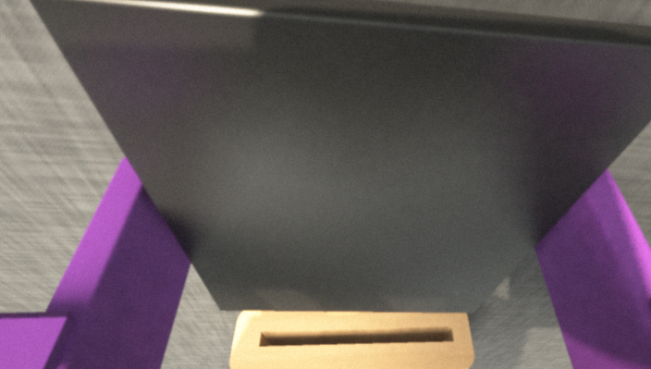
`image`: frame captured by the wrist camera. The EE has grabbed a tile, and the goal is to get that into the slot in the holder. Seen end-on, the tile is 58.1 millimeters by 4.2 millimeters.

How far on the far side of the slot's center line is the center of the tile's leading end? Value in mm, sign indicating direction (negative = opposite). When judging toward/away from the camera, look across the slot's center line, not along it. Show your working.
Leading end at [351, 303], slot at [356, 336]
Gap along the axis ≈ 31.6 mm
Pushed straight in, it lands at [355, 340]
Its miss has a component of 4.2 px closer to the camera
Scale that way ≈ 3.44 px/mm
Offset = 4.2 / 3.44 = 1.2 mm
=> -1.2
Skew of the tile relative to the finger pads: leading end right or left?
left
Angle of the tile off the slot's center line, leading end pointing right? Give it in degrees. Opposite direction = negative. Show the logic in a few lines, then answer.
Leading end at [351, 303]
50 mm back along its center line: [374, 162]
If it were straight, that would be at [336, 163]
The difference has a component of 38.8 px right
At about 7.81 px/mm, that's 38.8 / 7.81 = 5.0 mm
Its back end leans asin(5.0 / 50) = 6° that way, so its leading end points left
=> -6
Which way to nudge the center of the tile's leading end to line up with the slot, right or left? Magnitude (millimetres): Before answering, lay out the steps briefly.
Leading end at [351, 303], slot at [356, 336]
Gap along the axis ≈ 31.6 mm
Pushed straight in, it lands at [355, 340]
Its miss has a component of 2.1 px left
Scale that way ≈ 3.32 px/mm
Offset = 2.1 / 3.32 = 0.6 mm
=> 0.6 mm right
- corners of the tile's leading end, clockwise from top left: [224, 293], [469, 296], [472, 313], [220, 311]
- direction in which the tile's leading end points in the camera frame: [-0.11, 0.61, 0.79]
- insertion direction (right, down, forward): [-0.01, 0.61, 0.80]
